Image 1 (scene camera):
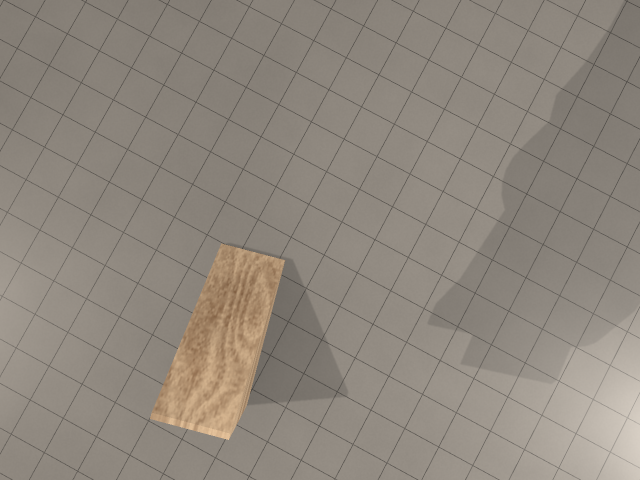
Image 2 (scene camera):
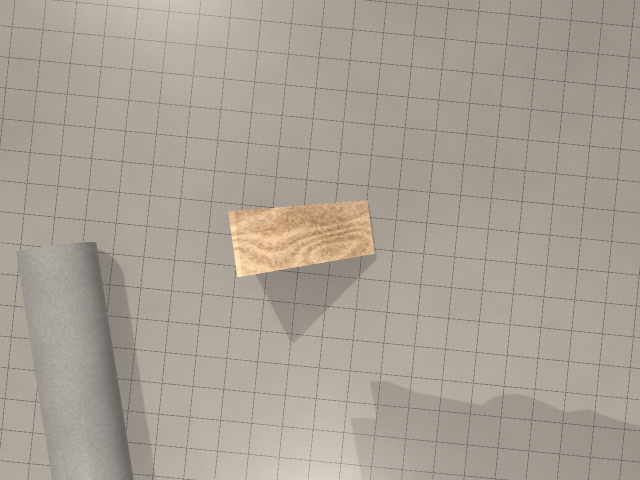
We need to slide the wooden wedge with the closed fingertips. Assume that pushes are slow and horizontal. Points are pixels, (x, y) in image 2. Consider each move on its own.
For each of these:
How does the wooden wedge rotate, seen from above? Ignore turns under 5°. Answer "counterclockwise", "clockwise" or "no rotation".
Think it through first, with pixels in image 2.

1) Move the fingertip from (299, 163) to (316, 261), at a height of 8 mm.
Center of mass: (290, 237)
Looking along the push, its line passes 9 mm left of the center of mass.
Pushing on the left turns it clockwise.
Answer: clockwise

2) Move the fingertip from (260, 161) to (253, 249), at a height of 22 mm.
Center of mass: (290, 237)
Looking along the push, its line passes 15 mm right of the center of mass.
Pushing on the right turns it counterclockwise.
Answer: counterclockwise

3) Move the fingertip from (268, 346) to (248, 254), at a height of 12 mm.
Center of mass: (290, 237)
Looking along the push, its line passes 20 mm left of the center of mass.
Pushing on the left turns it clockwise.
Answer: clockwise

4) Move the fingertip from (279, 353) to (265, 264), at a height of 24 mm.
Center of mass: (290, 237)
Looking along the push, its line passes 11 mm left of the center of mass.
Pushing on the left turns it clockwise.
Answer: clockwise

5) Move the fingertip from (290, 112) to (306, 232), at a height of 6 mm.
Center of mass: (290, 237)
Looking along the push, its line passes 7 mm left of the center of mass.
Pushing on the left turns it clockwise.
Answer: clockwise
